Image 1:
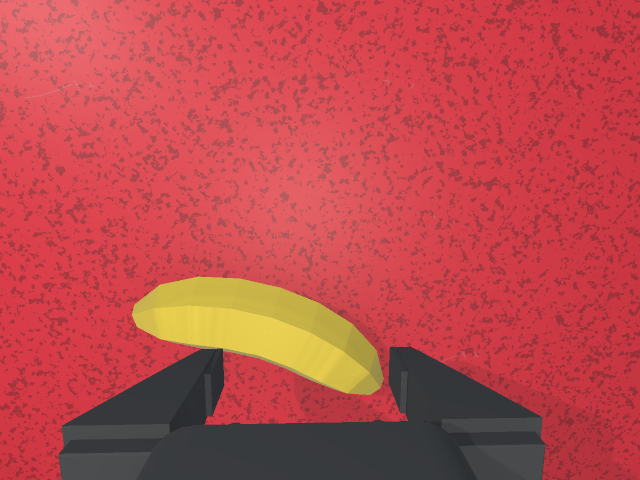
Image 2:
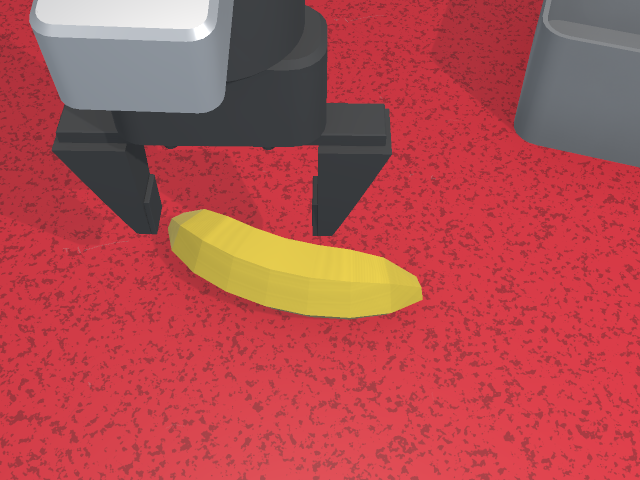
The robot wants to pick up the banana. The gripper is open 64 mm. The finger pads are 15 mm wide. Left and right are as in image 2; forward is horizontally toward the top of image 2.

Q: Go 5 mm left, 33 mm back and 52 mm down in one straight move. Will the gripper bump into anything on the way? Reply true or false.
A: true
